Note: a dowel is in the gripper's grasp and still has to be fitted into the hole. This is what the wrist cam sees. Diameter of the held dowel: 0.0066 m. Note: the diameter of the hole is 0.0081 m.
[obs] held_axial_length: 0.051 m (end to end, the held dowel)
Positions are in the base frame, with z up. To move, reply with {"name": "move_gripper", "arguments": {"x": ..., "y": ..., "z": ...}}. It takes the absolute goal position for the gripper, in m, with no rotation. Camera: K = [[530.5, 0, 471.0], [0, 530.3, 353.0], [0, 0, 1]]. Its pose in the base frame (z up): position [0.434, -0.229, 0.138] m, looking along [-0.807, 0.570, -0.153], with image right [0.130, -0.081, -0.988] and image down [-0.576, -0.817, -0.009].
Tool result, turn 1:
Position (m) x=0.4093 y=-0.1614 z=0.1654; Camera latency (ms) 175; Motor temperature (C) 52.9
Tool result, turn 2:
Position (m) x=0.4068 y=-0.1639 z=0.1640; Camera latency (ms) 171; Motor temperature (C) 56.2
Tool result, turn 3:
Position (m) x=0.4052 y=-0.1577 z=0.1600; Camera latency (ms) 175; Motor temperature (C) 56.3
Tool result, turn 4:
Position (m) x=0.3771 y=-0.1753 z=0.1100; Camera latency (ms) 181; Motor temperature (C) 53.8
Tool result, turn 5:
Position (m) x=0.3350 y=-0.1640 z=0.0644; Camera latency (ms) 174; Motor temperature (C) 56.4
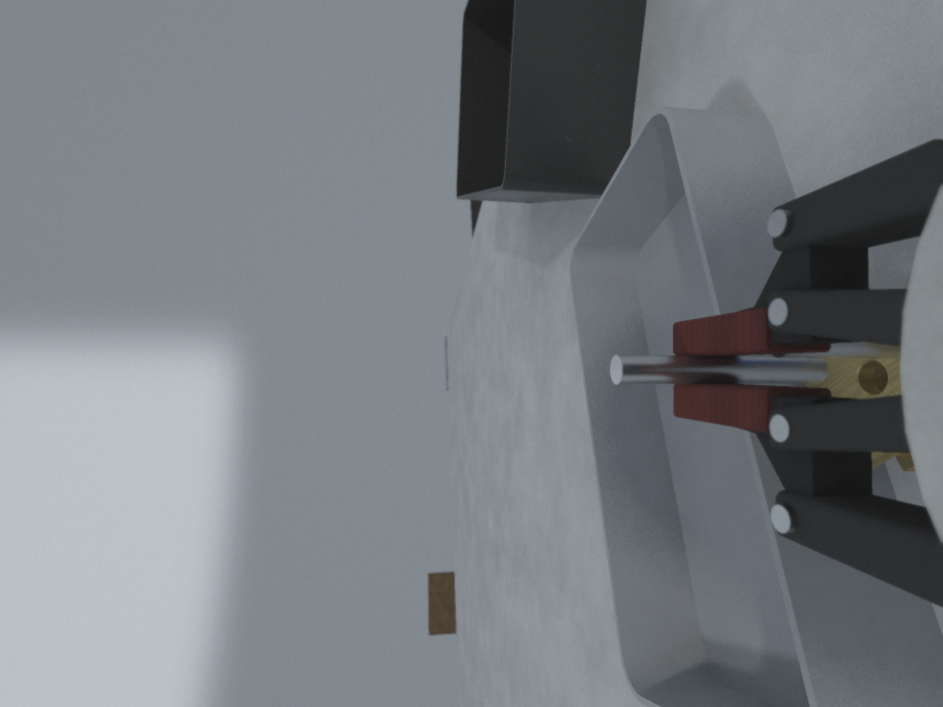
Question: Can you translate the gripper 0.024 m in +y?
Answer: {"name": "move_gripper", "arguments": {"x": 0.3350, "y": -0.1400, "z": 0.0644}}

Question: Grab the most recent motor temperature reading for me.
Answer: 56.4 C
